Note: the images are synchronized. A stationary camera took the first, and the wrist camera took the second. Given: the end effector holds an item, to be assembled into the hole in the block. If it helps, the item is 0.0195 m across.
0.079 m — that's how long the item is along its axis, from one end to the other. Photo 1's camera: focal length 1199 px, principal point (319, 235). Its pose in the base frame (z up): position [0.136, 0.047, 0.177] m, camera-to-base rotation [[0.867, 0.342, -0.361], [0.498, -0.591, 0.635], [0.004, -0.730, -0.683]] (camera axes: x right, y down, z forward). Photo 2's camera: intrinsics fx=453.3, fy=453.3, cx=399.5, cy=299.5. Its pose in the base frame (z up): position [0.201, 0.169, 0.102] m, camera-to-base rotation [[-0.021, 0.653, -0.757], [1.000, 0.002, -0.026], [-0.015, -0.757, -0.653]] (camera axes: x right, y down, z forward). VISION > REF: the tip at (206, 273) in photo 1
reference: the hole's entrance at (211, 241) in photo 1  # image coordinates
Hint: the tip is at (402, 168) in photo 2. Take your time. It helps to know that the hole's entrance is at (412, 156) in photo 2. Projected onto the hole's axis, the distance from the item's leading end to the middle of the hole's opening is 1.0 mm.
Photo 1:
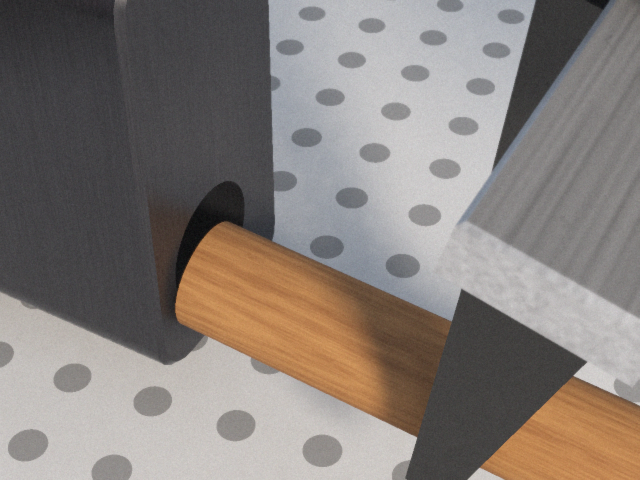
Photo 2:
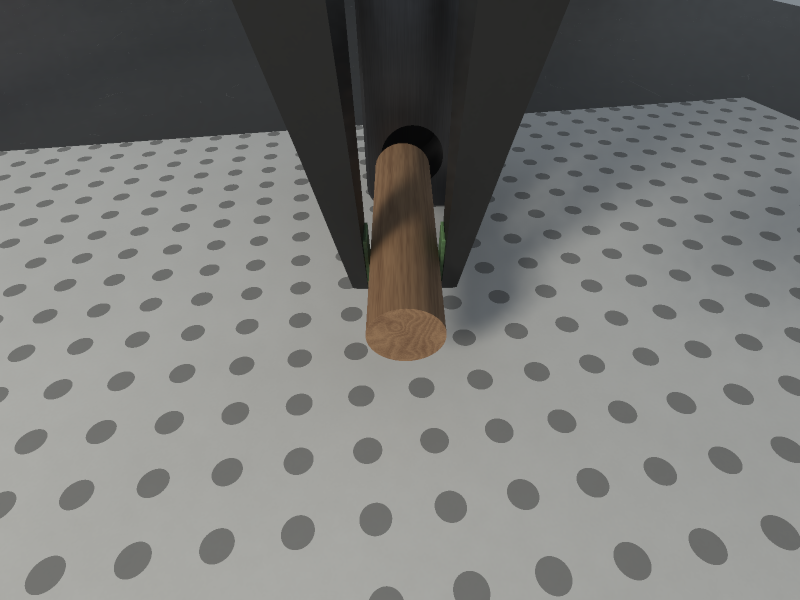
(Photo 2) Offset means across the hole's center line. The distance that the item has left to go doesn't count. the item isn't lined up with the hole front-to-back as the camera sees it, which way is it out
back, away from the camera
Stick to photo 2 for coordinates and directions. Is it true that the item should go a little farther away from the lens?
No
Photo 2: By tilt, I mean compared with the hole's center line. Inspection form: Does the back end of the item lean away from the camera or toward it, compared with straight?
The back end leans 5° away from the camera.
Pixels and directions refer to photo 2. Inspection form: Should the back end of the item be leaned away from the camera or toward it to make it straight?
The back end should be leaned 5° toward the camera.
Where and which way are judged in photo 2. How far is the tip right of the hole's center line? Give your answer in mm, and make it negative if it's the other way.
-3.6
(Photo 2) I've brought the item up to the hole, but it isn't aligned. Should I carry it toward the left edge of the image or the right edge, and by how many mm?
The right edge, 3.6 mm
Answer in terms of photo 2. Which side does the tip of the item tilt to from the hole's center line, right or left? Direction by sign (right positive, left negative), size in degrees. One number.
0
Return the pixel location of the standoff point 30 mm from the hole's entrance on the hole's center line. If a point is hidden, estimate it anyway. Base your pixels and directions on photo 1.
(365, 302)
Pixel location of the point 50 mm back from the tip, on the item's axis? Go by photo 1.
(469, 395)
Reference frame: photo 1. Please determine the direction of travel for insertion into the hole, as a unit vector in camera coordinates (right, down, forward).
[-0.88, -0.33, 0.35]
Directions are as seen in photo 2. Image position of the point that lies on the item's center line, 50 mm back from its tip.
(404, 258)
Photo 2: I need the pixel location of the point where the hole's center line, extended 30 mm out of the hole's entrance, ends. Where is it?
(414, 196)
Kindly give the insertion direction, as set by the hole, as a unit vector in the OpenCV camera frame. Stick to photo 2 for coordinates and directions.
[0.00, -0.65, 0.76]
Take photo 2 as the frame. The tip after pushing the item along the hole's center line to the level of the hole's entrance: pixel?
(402, 167)
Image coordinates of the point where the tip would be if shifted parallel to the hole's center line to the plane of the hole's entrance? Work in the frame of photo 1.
(201, 271)
